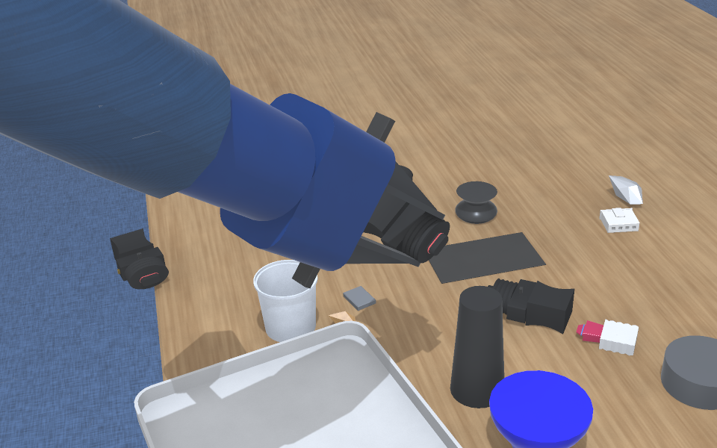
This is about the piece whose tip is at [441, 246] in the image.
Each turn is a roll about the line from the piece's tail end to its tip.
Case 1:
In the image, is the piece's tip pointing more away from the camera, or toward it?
toward
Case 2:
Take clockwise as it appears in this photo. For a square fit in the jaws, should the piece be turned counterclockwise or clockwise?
counterclockwise
